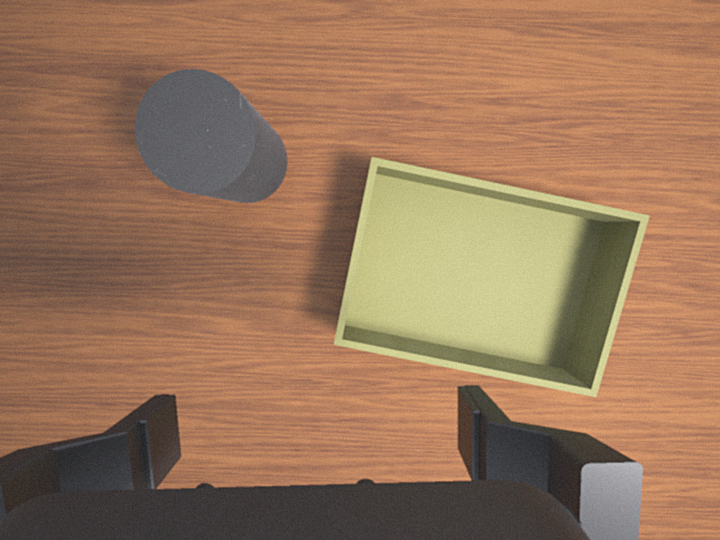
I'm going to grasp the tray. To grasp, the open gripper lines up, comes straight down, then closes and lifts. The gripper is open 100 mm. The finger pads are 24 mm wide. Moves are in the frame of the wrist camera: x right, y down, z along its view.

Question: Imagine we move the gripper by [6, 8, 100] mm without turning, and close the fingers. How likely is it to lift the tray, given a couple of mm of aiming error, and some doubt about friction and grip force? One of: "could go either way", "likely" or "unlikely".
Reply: unlikely
